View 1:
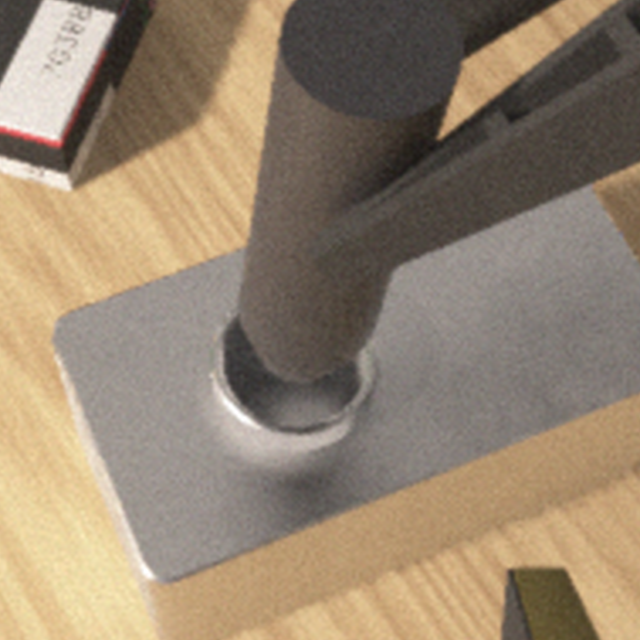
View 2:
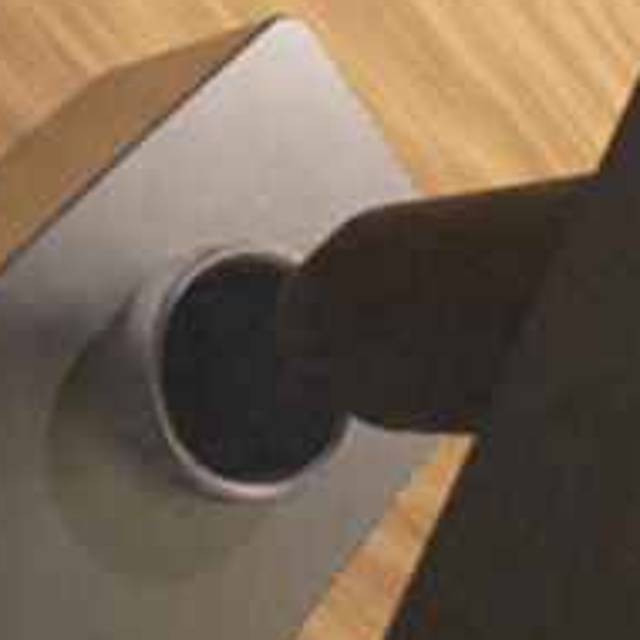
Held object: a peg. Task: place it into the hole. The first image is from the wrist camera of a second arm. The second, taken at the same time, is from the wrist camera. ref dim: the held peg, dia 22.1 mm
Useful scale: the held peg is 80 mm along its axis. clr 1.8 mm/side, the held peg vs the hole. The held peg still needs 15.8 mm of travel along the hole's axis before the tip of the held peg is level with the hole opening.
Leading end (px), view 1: (298, 346)
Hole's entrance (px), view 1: (294, 358)
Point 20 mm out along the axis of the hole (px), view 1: (295, 303)
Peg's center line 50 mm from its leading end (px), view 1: (338, 182)
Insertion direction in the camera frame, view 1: [0.03, 0.49, 0.87]
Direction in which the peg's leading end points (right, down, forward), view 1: [-0.07, 0.47, 0.88]
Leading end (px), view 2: (328, 321)
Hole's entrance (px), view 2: (261, 373)
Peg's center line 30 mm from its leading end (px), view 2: (510, 312)
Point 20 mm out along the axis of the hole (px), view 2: (373, 371)
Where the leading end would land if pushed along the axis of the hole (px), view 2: (243, 325)
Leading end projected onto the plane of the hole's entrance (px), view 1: (297, 387)
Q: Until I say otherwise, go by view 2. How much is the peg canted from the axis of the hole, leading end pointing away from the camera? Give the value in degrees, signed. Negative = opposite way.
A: 6
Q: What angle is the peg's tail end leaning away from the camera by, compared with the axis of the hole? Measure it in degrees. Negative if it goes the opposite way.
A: -6
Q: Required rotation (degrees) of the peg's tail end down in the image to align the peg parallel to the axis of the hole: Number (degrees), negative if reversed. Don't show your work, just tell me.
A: -1
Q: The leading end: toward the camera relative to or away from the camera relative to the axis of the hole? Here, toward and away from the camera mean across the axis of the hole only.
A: Toward
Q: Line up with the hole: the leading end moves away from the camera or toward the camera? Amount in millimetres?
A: Away, 2.1 mm
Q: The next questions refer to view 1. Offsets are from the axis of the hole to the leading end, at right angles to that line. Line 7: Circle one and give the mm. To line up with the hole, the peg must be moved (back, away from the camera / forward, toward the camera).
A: Back, away from the camera, 5.8 mm
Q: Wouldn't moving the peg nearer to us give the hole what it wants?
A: No
